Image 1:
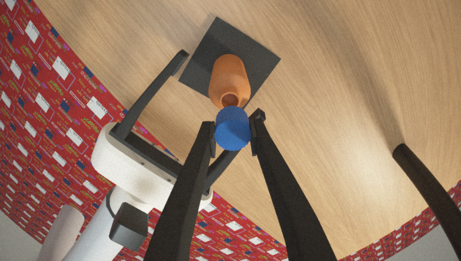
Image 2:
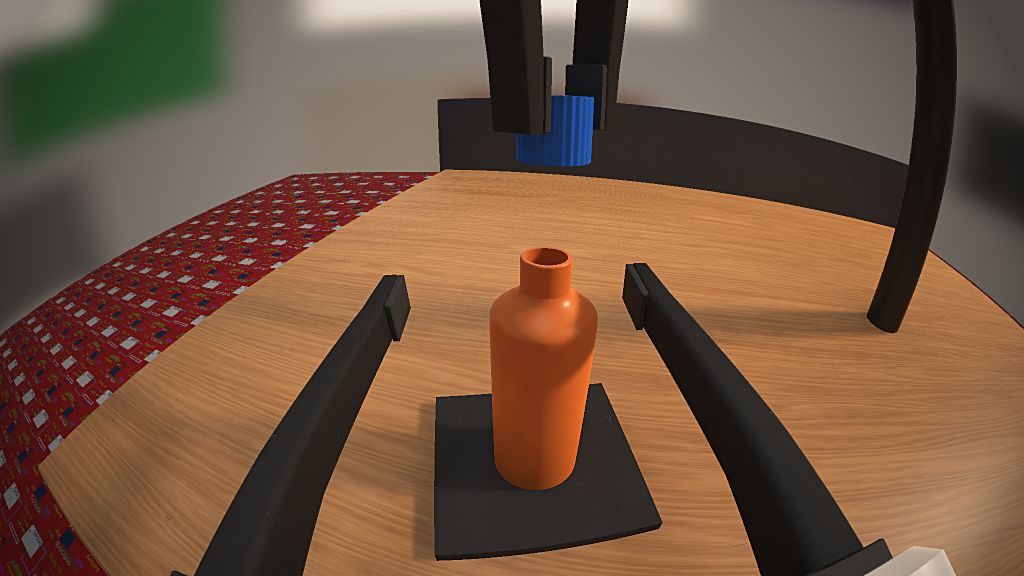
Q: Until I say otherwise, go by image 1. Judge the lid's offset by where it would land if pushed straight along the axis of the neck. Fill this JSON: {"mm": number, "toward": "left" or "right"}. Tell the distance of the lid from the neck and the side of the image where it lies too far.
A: {"mm": 1.0, "toward": "right"}
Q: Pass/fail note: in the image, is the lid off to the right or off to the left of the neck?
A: Off to the right
